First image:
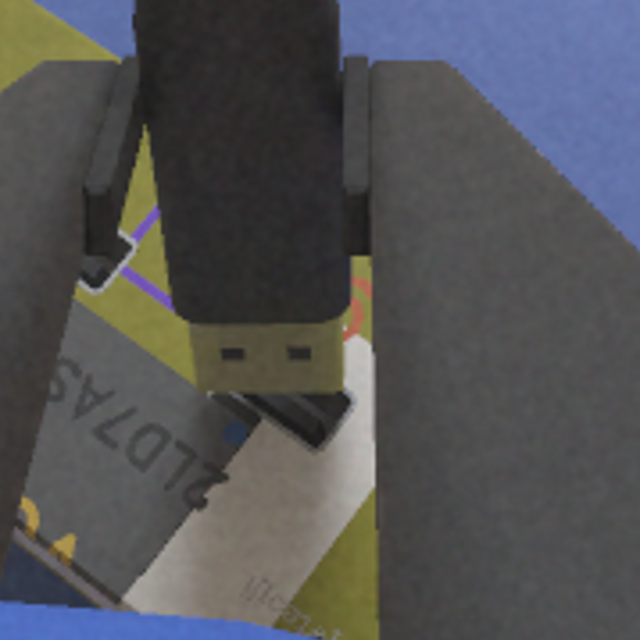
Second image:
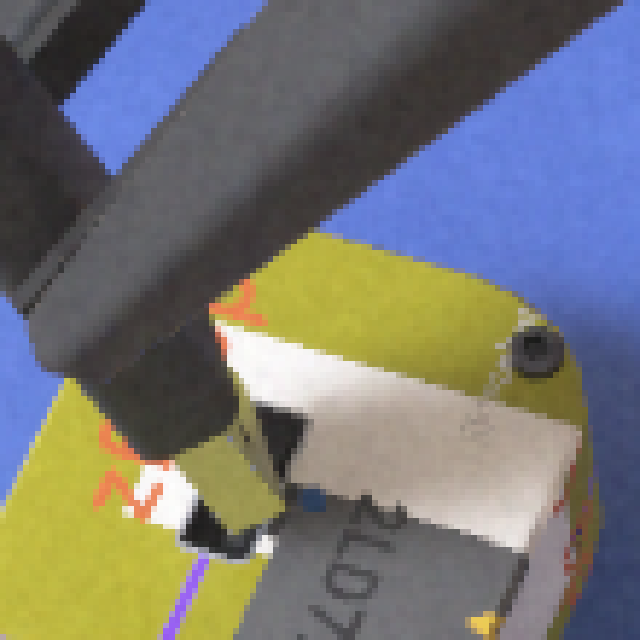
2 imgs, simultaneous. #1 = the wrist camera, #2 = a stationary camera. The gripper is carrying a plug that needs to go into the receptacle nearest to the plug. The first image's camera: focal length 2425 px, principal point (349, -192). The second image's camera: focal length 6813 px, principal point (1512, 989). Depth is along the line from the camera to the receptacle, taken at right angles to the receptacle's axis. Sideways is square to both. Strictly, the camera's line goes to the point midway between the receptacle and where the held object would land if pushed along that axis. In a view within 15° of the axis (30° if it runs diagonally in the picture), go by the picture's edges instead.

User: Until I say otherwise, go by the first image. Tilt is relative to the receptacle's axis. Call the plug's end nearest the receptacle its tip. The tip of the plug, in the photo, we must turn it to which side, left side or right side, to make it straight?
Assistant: right
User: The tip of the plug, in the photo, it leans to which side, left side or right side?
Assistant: left
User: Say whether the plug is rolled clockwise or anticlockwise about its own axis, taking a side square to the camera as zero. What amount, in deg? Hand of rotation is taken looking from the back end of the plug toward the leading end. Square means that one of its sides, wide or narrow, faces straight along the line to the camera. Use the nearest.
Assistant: clockwise, 6°
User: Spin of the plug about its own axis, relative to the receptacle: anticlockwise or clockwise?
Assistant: anticlockwise
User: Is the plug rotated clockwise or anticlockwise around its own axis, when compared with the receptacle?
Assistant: anticlockwise
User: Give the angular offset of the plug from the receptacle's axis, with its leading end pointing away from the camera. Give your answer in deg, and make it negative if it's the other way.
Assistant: -12
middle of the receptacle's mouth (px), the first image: (276, 382)
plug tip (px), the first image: (270, 371)
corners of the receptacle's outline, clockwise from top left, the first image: (236, 317), (354, 400), (317, 450), (198, 365)
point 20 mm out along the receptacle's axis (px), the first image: (239, 296)
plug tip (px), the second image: (239, 459)
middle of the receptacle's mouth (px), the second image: (244, 481)
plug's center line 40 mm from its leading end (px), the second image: (1, 163)
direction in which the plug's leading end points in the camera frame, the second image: [0.23, 0.43, 0.87]
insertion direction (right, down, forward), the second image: [-0.04, 0.45, 0.89]
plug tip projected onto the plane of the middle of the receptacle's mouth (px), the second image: (244, 481)
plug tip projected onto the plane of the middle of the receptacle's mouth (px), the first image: (275, 382)
